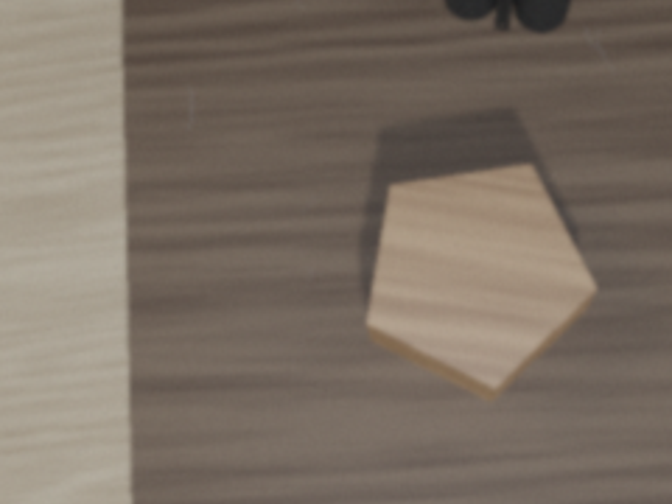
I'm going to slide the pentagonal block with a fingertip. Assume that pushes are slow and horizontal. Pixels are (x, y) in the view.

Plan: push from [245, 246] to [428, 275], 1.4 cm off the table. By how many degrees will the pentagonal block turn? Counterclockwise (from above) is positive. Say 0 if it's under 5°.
0

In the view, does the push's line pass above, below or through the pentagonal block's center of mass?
Through it

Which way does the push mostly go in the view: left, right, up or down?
right
